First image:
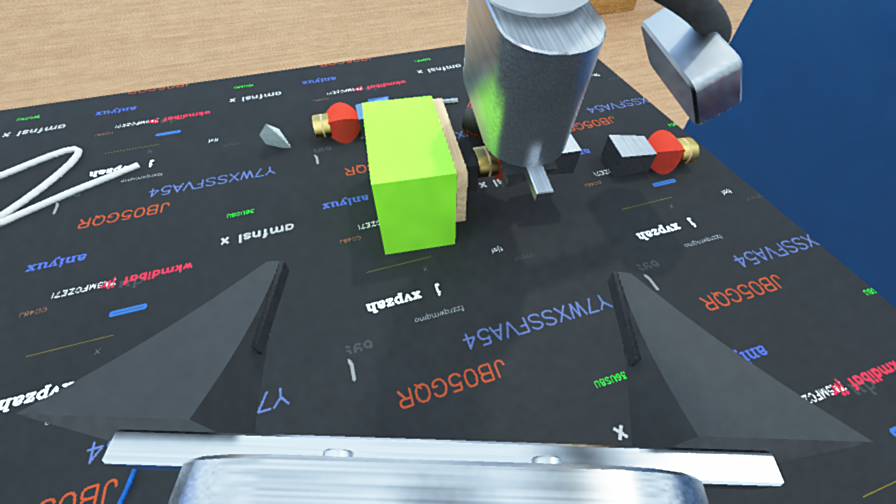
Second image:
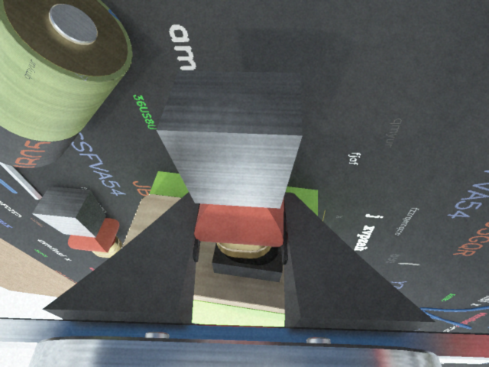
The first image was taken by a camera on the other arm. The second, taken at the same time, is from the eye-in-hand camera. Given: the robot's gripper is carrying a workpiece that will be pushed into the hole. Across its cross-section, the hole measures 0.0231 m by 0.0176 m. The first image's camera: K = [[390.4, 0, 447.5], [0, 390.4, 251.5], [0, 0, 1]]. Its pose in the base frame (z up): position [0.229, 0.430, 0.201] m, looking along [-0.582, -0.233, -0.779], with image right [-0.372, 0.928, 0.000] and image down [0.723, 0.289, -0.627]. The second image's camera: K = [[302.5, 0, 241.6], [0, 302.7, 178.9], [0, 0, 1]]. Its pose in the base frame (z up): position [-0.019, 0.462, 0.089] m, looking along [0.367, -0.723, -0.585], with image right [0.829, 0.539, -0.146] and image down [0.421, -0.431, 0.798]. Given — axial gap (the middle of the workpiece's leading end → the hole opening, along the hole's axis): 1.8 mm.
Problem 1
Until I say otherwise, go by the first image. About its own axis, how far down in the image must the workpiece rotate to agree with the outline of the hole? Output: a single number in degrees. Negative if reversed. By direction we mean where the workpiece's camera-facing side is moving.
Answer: -3
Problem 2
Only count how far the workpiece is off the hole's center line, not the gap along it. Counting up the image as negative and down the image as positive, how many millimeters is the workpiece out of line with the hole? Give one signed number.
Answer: -1.3 mm
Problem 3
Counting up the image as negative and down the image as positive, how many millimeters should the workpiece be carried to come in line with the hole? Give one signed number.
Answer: +1.3 mm
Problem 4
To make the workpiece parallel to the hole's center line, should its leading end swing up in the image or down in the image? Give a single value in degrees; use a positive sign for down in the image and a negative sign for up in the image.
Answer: -1
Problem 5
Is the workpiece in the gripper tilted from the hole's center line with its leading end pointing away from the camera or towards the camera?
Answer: Towards
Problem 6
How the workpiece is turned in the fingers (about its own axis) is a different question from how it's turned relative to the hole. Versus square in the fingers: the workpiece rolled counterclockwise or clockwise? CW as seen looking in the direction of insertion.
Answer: Clockwise
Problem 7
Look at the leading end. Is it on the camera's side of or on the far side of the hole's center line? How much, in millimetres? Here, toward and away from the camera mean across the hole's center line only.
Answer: Far side, 1.8 mm
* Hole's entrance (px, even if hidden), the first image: x=473, y=165
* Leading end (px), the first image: x=475, y=163
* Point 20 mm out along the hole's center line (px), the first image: x=503, y=161
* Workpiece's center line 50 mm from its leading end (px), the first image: x=547, y=151
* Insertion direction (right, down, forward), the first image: [-0.98, 0.15, -0.12]
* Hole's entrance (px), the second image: x=250, y=241
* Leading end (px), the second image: x=244, y=238
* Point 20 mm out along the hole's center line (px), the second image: x=251, y=216
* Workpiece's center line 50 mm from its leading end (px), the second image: x=237, y=149
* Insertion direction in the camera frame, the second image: [0.00, 0.59, 0.81]
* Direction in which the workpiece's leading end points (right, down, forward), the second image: [0.04, 0.60, 0.80]
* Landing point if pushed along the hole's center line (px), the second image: x=244, y=240
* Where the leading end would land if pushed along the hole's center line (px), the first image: x=472, y=163
